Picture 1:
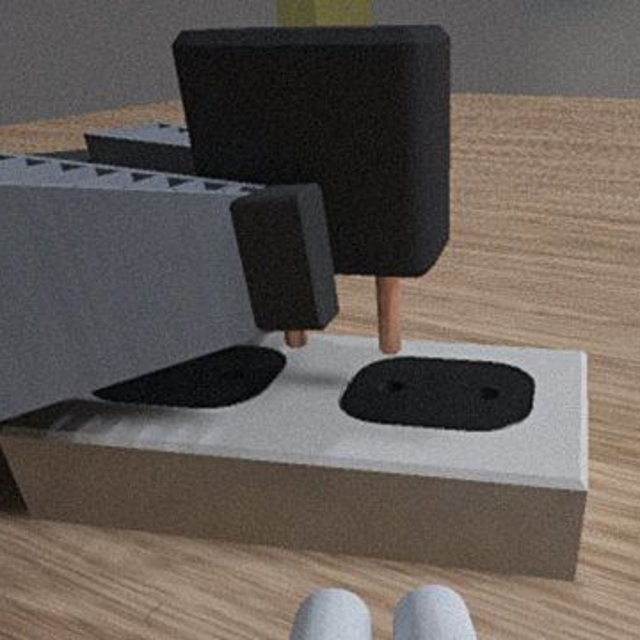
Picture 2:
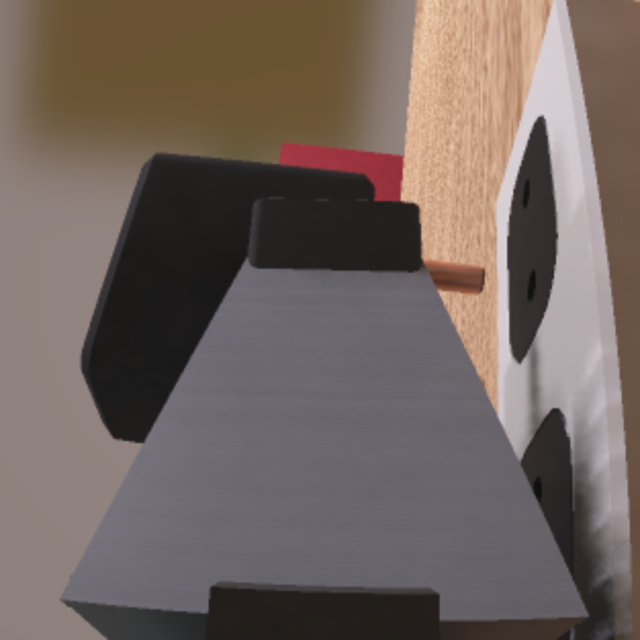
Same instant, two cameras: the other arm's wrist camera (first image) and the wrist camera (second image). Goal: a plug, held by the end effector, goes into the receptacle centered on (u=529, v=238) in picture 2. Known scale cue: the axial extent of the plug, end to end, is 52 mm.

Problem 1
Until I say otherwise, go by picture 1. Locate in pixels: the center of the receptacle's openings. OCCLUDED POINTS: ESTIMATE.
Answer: [438, 390]
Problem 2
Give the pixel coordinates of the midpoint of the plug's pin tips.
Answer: [343, 348]
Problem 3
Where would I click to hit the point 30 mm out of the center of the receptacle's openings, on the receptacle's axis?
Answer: [437, 233]
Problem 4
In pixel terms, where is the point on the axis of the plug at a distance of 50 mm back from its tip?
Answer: [316, 45]
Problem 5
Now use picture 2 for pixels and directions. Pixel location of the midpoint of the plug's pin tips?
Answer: [482, 334]
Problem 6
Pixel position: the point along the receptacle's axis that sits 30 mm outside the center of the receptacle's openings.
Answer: [340, 215]
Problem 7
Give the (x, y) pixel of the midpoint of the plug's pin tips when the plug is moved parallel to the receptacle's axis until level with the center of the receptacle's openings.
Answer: [533, 339]
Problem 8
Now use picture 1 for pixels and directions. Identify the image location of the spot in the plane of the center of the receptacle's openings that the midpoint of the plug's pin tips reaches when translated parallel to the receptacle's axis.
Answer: [346, 383]
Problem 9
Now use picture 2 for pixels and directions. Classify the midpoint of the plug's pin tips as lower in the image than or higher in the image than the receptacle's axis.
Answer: lower
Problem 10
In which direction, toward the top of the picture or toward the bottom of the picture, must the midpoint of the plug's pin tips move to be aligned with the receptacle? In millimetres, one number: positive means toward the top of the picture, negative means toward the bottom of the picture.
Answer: 15
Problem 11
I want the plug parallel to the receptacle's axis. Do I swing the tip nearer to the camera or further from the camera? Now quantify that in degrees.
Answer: 0.0 deg
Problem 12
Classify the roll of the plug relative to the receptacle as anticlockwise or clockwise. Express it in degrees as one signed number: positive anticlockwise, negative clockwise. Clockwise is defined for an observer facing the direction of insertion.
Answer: 0.0
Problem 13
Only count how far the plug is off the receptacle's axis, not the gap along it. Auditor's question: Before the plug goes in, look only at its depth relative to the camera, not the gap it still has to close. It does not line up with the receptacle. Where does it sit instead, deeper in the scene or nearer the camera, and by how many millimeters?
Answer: Nearer the camera, 11 mm
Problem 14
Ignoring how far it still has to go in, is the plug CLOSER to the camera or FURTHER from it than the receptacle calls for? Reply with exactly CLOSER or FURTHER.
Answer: CLOSER
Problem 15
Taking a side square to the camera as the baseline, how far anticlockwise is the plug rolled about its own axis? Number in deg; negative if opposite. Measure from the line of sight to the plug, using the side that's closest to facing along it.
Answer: 33.7
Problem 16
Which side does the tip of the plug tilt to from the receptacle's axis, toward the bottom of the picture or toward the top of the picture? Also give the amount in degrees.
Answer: 0.0 deg
